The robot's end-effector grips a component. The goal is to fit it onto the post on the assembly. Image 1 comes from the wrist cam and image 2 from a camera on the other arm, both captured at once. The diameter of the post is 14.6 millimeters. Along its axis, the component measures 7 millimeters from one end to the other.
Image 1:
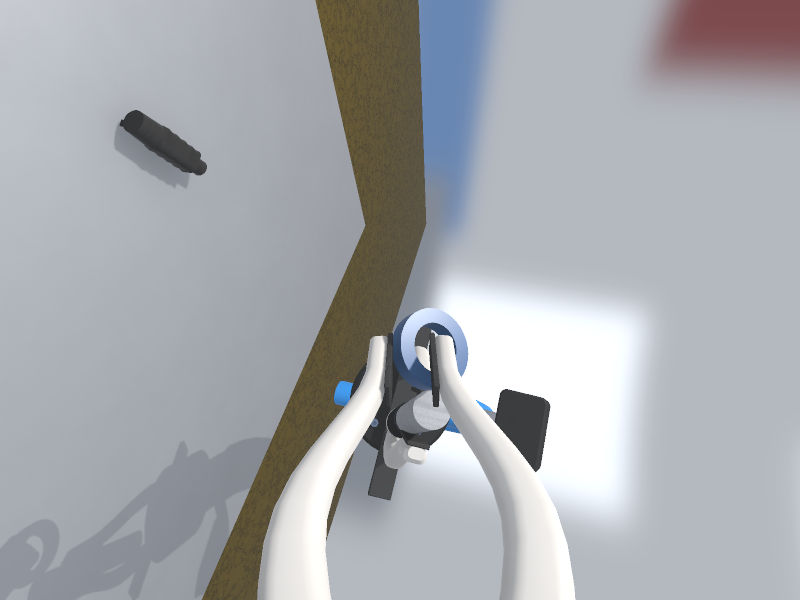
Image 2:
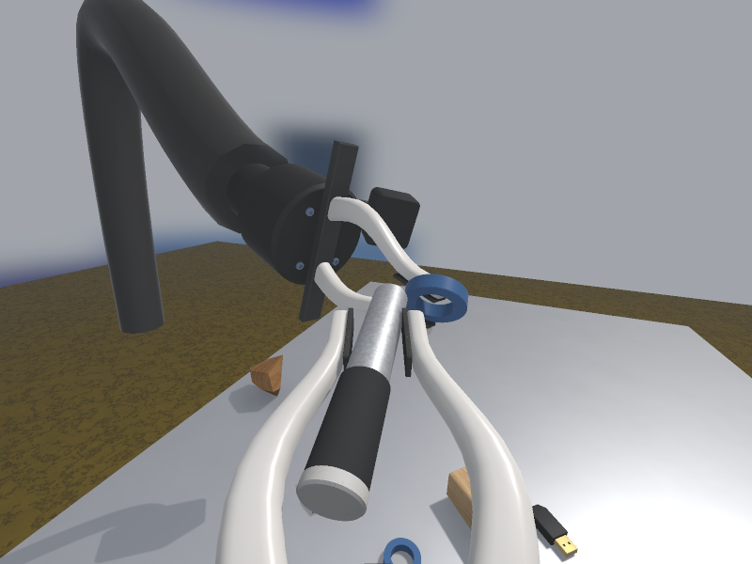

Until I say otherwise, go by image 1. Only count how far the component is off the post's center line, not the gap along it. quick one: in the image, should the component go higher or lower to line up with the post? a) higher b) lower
b
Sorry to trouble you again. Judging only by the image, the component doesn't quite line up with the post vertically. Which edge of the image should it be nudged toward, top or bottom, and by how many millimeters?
Bottom, 20.0 mm
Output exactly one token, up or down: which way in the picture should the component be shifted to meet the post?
down
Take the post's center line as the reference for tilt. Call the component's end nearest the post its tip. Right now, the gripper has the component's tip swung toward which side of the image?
Left
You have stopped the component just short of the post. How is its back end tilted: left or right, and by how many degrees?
Right, 21°
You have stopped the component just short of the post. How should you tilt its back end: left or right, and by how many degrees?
Left, 21°
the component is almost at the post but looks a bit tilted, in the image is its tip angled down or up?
its tip is angled up.
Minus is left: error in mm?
-4.0 mm
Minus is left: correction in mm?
4.0 mm
